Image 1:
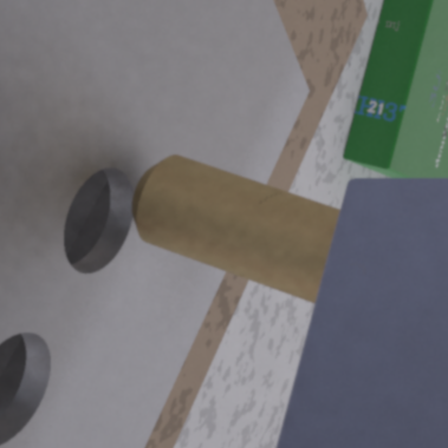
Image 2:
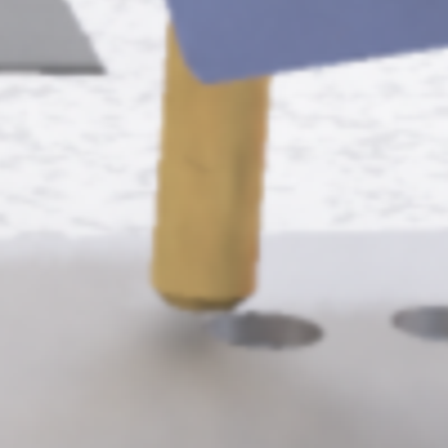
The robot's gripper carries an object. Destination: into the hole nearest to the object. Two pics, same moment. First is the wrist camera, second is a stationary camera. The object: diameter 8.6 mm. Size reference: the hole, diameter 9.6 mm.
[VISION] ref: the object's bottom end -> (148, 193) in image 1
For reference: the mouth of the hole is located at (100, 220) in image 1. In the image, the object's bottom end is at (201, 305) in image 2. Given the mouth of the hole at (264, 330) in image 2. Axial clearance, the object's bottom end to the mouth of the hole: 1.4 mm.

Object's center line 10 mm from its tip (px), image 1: (246, 228)
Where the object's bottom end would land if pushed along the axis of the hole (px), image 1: (136, 190)
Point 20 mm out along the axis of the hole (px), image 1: (307, 280)

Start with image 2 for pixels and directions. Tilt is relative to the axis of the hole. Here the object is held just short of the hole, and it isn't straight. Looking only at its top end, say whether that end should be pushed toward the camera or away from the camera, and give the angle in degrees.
Toward the camera, 6°

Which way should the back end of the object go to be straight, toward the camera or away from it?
Toward the camera, by 6°.
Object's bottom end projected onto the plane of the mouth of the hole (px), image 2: (200, 321)
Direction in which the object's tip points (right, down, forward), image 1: [-0.93, -0.31, 0.19]
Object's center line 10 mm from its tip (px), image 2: (210, 183)
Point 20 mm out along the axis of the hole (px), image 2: (281, 89)

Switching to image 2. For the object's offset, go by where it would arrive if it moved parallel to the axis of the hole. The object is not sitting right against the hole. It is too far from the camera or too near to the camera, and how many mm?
Too far from the camera, by 1.1 mm.

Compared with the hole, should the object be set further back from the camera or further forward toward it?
Further forward

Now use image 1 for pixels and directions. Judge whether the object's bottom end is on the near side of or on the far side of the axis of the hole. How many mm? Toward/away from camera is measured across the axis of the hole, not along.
Far side, 3.9 mm

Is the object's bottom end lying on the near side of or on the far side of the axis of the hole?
Far side
